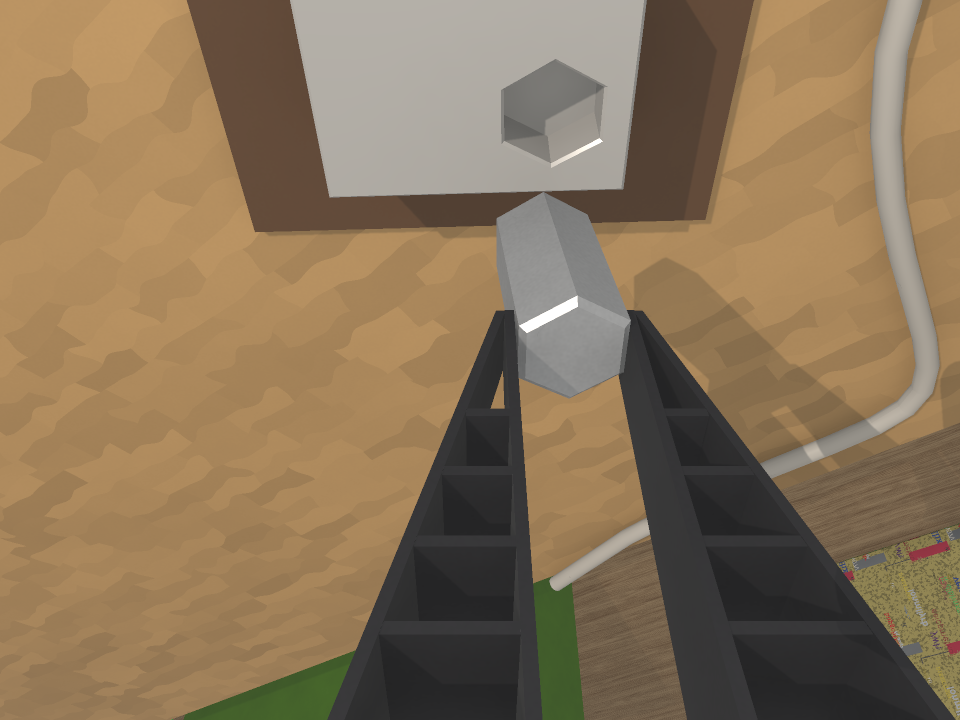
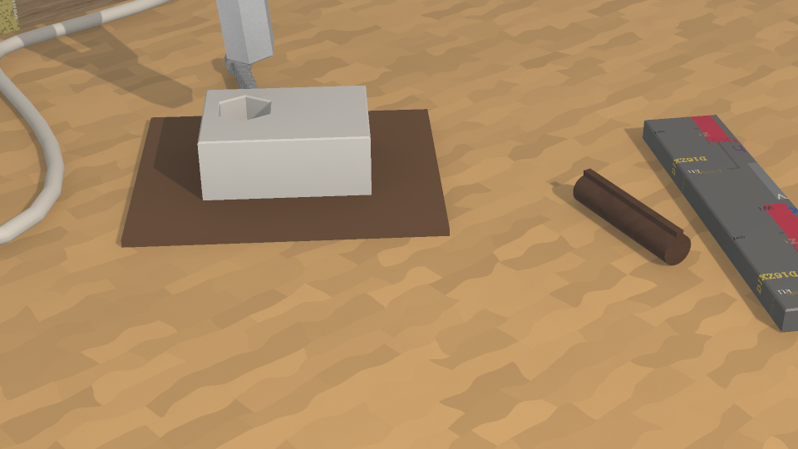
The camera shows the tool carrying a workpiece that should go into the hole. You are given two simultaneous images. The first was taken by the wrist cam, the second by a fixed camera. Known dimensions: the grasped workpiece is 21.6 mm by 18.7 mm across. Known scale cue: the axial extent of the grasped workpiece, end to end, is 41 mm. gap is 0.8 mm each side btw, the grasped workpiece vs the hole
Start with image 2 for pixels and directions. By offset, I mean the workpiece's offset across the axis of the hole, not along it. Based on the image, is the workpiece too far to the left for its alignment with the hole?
No
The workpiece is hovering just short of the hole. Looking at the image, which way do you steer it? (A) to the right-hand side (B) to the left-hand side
B
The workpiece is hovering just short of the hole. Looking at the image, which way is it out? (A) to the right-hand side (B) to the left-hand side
A
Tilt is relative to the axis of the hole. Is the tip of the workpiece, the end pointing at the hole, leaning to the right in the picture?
Yes
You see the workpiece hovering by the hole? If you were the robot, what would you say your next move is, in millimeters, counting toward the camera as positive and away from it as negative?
+18.2 mm
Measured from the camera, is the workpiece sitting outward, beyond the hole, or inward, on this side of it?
Outward
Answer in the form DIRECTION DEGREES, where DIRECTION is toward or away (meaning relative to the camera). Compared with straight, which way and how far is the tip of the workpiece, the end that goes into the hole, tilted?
away 9.8
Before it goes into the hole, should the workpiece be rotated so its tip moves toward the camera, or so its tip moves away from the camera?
It should be rotated so its tip moves toward the camera.
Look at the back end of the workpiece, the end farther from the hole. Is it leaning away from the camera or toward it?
Toward it
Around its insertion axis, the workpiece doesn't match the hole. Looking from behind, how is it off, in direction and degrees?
Clockwise by 1.8°
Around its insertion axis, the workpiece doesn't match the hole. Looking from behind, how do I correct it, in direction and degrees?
Counter-clockwise by 1.8°
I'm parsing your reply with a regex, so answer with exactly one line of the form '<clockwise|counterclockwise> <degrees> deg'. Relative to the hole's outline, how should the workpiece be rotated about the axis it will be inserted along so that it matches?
counterclockwise 1.8 deg
